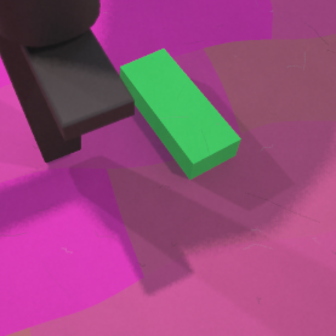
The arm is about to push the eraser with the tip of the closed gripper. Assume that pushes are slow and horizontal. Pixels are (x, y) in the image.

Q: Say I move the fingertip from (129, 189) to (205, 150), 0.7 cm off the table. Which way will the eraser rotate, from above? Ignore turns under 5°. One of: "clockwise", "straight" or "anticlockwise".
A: anticlockwise
